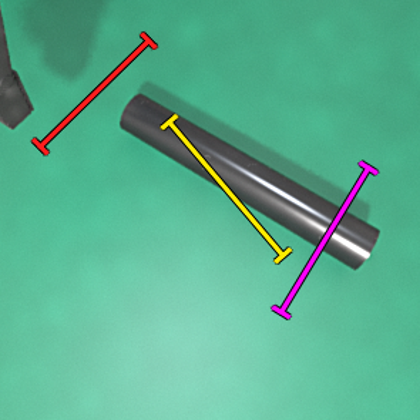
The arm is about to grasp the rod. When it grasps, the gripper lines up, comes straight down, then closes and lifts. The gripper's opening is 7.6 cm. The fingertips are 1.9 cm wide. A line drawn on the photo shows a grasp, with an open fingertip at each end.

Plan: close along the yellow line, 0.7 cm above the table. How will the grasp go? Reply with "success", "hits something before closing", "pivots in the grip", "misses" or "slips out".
hits something before closing
